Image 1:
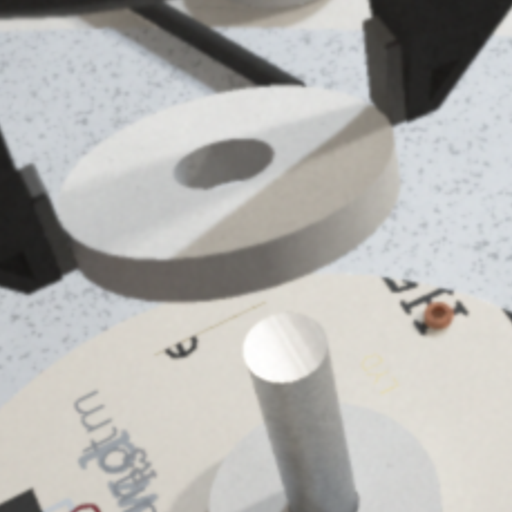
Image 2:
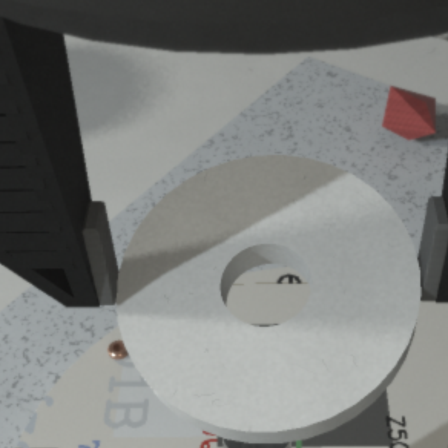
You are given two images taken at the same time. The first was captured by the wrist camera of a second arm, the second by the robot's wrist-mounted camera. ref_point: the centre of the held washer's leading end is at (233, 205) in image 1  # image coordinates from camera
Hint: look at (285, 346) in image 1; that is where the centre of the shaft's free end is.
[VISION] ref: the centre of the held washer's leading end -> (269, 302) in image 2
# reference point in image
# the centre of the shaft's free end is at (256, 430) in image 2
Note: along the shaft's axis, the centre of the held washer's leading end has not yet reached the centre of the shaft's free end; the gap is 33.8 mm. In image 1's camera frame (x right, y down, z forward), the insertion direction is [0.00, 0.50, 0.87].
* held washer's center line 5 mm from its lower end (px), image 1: (225, 172)
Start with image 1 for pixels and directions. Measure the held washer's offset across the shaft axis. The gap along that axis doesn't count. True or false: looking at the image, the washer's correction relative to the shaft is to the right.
True
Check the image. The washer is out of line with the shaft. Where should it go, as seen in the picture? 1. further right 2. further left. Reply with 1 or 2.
1
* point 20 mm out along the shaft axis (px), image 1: (266, 264)
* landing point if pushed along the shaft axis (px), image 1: (270, 353)
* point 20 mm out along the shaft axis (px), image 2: (254, 361)
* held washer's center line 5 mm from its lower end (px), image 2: (266, 288)
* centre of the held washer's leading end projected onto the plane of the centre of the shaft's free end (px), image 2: (270, 430)
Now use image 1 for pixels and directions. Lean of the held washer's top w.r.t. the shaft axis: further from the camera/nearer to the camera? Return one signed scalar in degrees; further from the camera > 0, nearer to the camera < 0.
19
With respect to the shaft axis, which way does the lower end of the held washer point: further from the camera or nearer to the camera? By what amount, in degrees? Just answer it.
nearer, 19°
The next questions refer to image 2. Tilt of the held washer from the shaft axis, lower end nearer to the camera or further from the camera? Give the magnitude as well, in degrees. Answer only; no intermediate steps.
further, 18°
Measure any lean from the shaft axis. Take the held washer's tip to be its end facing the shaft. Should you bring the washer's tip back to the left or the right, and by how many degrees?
The left, 5°
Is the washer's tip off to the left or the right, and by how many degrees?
The right, 5°
